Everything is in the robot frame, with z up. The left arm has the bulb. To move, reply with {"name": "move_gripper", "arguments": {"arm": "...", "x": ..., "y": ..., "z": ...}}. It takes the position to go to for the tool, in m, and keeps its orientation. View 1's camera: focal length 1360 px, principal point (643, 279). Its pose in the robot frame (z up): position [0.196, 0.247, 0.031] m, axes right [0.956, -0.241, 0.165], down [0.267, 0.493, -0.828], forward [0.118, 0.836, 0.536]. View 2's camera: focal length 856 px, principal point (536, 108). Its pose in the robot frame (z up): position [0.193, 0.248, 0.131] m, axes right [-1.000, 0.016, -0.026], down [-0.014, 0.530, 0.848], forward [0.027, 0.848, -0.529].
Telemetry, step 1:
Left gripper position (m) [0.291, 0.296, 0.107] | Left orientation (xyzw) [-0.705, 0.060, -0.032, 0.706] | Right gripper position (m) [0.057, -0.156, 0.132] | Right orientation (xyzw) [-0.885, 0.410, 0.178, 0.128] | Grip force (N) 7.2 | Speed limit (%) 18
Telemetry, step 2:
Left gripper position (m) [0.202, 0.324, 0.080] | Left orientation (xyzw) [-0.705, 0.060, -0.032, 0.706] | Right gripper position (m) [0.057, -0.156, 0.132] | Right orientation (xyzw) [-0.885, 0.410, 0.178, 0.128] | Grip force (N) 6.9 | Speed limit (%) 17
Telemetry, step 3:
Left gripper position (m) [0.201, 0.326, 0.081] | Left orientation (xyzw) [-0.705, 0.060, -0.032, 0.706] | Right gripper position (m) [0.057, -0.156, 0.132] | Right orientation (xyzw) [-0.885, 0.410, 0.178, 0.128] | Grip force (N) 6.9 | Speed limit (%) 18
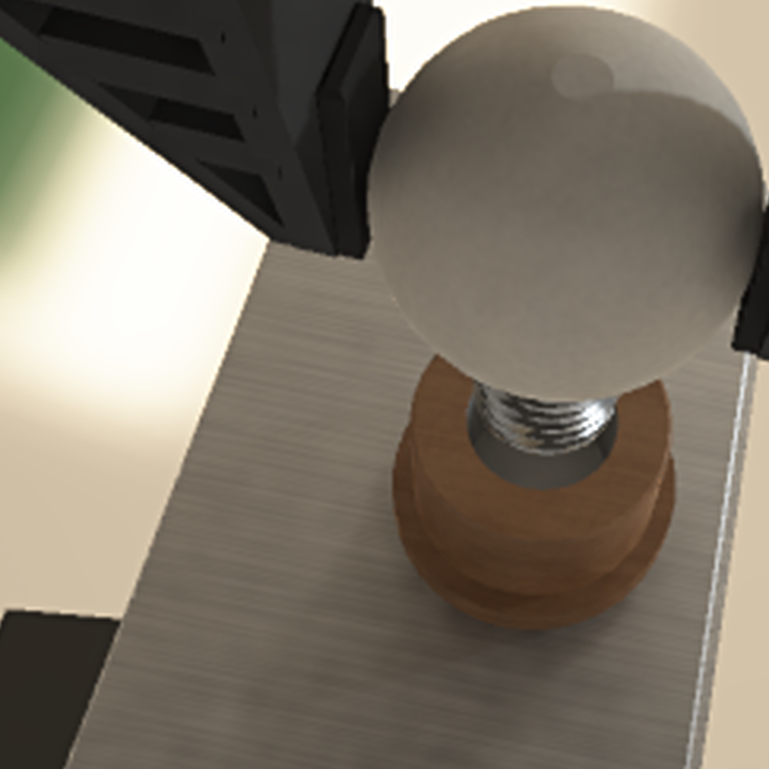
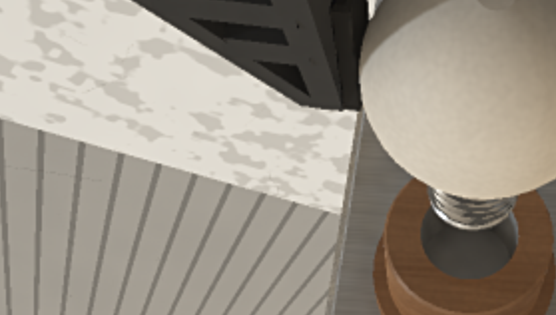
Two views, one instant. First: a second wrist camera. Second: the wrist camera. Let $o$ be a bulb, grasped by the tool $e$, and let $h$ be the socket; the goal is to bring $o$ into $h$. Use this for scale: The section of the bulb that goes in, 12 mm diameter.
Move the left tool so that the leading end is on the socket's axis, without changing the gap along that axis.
{"name": "move_gripper", "arguments": {"arm": "left", "x": 0.201, "y": 0.326, "z": 0.083}}
